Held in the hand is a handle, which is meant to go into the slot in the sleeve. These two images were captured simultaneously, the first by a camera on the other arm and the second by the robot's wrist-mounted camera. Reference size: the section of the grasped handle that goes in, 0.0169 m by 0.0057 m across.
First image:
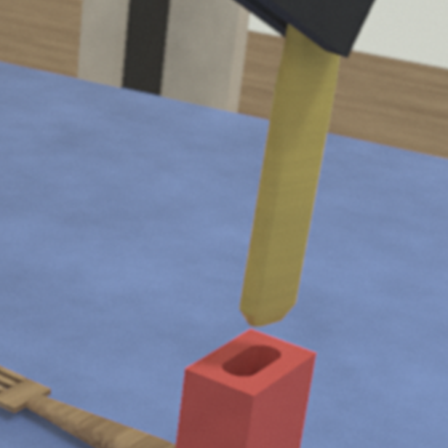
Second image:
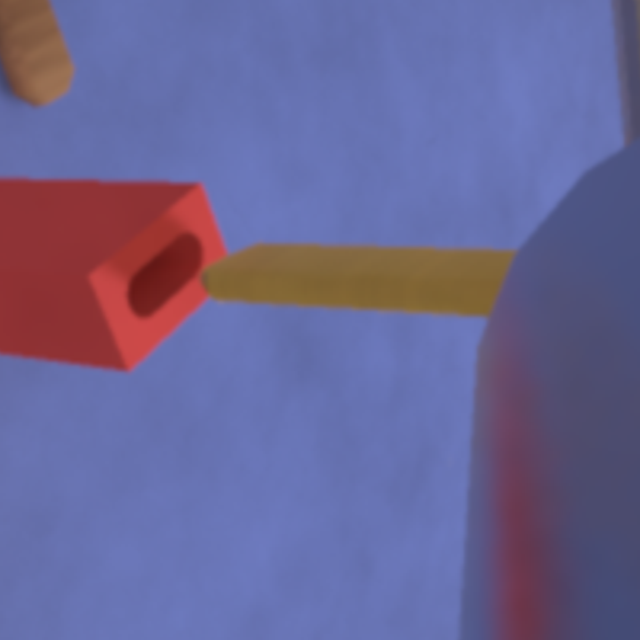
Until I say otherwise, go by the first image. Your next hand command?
Swing the handle's rear end 2° toward the viewer, pivoting on its leading end. Roll it 13° anticlockwise, as seen from its rear end. Move the handle 1.6 mm to the left and 2.4 mm toward the viewer. Then push it straight in.
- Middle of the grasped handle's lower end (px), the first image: [265, 321]
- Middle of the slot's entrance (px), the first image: [252, 360]
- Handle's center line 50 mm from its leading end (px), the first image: [301, 107]
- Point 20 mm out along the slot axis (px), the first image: [263, 281]
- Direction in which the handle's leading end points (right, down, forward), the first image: [-0.12, 0.90, 0.41]
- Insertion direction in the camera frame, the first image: [-0.09, 0.89, 0.45]
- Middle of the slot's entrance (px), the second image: [166, 274]
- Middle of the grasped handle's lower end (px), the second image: [219, 270]
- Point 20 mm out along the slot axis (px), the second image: [261, 282]
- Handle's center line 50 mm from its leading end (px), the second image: [498, 282]
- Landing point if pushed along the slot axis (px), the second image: [177, 267]
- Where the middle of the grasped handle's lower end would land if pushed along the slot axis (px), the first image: [259, 357]
